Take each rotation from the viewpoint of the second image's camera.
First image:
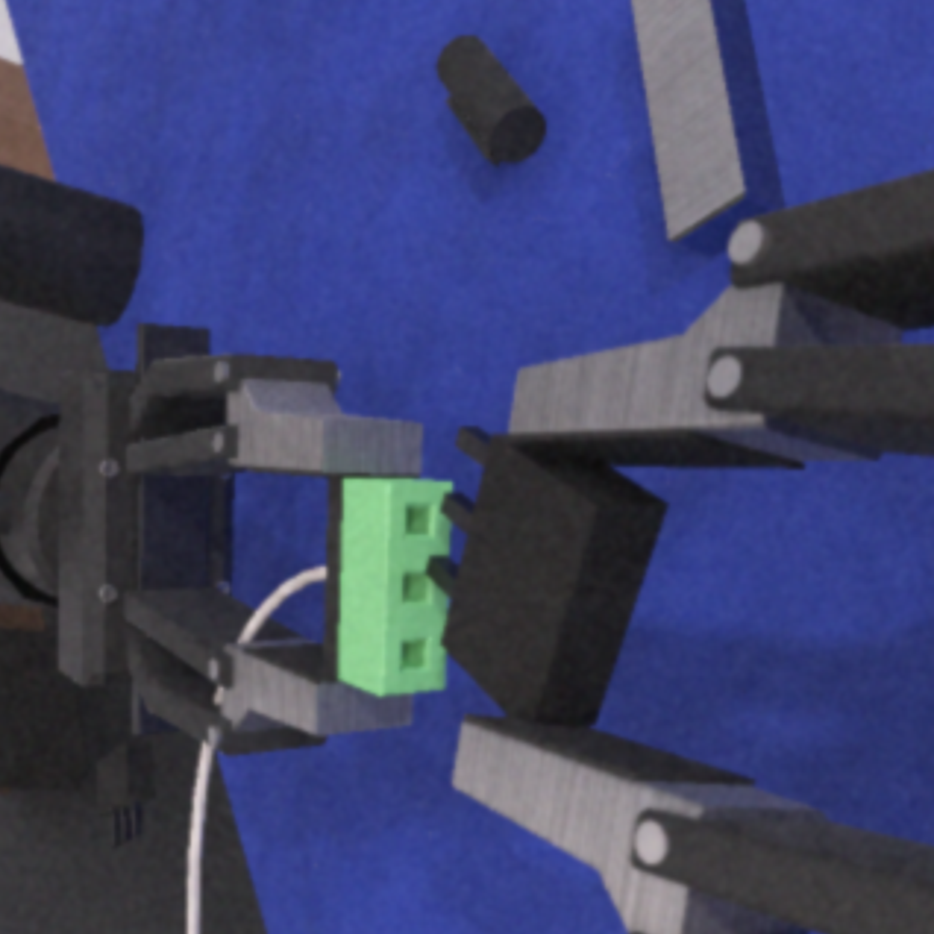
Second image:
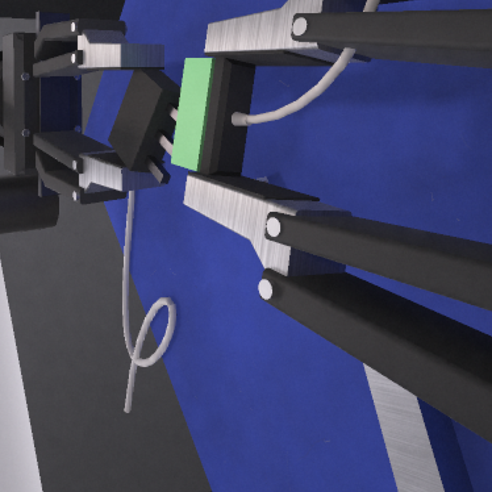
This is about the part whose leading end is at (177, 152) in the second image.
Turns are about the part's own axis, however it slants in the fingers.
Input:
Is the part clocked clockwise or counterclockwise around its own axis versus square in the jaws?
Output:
Clockwise
